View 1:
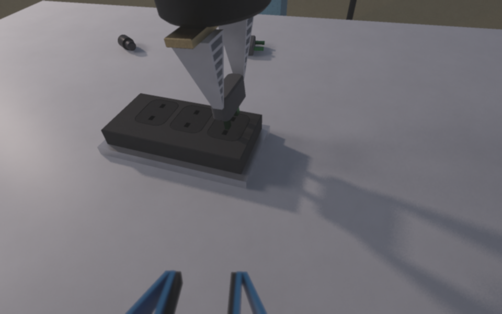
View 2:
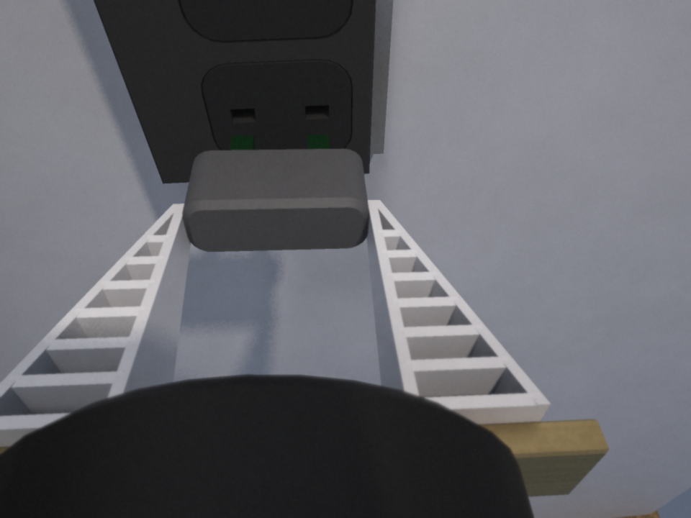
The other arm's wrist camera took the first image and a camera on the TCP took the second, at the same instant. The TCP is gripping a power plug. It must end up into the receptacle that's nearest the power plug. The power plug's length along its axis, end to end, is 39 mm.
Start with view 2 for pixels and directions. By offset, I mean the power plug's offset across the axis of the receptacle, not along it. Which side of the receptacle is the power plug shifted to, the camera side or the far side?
The far side, 4.3 mm.
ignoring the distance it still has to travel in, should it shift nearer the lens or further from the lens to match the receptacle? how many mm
nearer the lens, 4.3 mm
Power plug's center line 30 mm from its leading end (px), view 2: (278, 206)
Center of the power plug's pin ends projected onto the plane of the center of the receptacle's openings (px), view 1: (233, 126)
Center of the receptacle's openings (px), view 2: (280, 114)
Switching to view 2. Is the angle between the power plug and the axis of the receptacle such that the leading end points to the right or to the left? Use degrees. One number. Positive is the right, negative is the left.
1
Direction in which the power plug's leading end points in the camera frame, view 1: [0.09, 0.72, 0.68]
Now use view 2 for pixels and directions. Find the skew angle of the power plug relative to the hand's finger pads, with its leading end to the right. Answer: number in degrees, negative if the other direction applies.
0
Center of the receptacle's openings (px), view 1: (229, 125)
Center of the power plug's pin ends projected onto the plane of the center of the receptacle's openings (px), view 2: (281, 126)
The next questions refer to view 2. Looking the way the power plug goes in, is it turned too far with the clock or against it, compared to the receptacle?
With it
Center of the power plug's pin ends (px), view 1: (232, 121)
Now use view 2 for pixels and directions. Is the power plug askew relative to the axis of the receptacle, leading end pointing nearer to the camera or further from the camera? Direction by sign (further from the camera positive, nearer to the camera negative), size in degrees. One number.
5
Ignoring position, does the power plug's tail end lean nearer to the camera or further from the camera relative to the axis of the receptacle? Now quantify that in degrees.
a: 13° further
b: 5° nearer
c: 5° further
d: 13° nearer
b
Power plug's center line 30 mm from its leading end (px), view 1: (228, 94)
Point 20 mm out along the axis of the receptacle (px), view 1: (227, 108)
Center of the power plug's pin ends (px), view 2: (281, 139)
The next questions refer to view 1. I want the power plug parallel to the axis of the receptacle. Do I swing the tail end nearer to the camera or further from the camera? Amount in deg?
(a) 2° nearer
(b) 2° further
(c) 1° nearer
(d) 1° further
a
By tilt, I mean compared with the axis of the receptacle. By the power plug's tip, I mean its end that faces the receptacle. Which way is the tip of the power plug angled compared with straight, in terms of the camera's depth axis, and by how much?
Toward the camera, 2°
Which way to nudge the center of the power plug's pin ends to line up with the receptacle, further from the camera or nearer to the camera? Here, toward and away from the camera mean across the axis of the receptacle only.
Further
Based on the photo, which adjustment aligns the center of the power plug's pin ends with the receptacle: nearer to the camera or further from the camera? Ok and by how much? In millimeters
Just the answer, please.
Further, 1.9 mm
